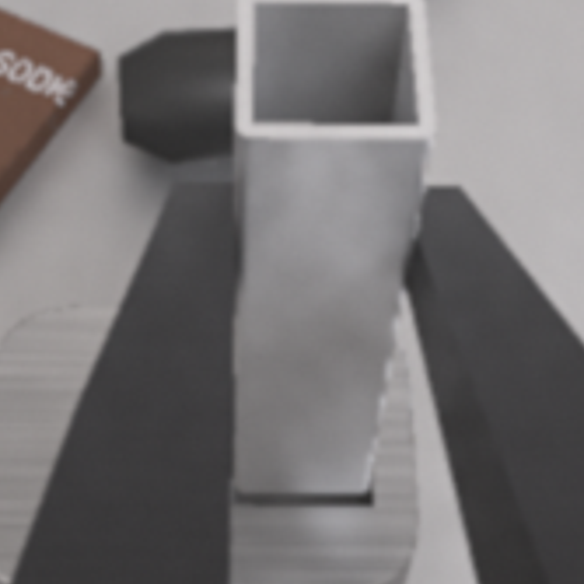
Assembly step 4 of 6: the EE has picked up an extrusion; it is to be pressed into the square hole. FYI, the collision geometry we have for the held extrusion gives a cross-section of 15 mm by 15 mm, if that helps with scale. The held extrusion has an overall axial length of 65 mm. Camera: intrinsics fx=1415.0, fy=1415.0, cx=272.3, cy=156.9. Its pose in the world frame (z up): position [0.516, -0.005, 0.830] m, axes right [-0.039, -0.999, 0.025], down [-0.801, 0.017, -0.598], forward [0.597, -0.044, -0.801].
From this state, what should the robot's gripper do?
It's lined up and straight, so slide it straight in.
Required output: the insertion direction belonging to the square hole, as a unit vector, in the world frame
[0.00, 0.00, -1.00]
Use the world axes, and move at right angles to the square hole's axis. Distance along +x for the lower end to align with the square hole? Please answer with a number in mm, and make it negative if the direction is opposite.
-0.2
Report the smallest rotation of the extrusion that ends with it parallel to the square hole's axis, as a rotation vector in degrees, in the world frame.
[0, 0, 0]
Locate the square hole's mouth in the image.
(299, 439)
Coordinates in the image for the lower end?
(301, 431)
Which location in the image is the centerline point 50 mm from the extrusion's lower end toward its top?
(323, 174)
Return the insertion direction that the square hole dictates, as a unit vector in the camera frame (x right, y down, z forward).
[-0.03, 0.60, 0.80]
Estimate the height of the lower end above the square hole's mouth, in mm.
1.7 mm
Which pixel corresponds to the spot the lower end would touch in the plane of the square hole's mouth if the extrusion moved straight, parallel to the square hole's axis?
(300, 437)
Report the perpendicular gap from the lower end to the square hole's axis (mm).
0.2 mm
